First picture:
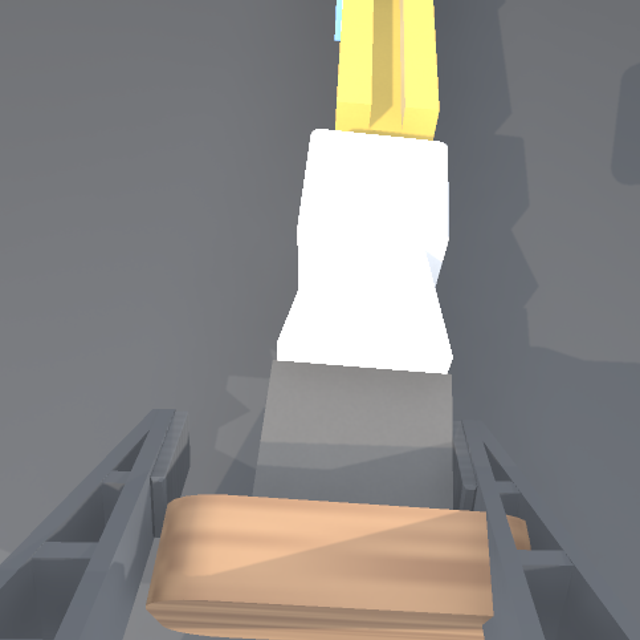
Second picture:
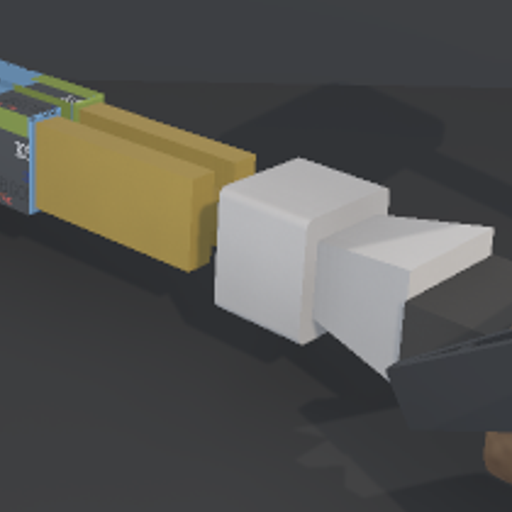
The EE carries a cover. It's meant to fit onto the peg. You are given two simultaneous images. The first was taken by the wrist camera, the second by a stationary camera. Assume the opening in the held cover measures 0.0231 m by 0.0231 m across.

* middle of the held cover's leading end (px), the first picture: (375, 180)
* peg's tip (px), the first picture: (383, 142)
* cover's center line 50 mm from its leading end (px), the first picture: (360, 385)
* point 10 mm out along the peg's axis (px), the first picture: (383, 174)
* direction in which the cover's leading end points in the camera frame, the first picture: [0.03, -0.82, 0.57]
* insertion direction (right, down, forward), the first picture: [-0.01, -0.82, 0.57]
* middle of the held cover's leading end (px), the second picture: (258, 230)
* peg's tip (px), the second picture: (222, 212)
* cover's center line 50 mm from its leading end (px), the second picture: (448, 307)
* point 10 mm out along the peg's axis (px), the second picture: (256, 225)
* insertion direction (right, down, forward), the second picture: [-0.74, -0.25, 0.63]
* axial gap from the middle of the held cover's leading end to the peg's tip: 12 mm
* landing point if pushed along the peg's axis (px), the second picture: (217, 214)
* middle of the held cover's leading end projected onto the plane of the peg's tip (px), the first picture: (375, 141)

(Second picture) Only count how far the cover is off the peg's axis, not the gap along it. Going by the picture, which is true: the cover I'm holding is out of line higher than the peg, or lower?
lower

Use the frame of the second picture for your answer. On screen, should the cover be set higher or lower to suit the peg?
higher

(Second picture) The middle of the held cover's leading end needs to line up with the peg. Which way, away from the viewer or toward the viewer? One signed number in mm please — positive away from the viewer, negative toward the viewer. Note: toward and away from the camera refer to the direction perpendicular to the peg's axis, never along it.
2

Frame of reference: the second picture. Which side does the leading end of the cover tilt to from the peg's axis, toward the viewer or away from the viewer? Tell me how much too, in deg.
away, 2°

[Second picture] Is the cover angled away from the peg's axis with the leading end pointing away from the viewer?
yes

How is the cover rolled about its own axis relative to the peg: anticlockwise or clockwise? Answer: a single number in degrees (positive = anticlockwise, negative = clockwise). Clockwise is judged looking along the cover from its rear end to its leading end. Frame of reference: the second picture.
0

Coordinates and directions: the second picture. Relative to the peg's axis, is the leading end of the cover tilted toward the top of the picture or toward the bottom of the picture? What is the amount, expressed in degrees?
up, 1°
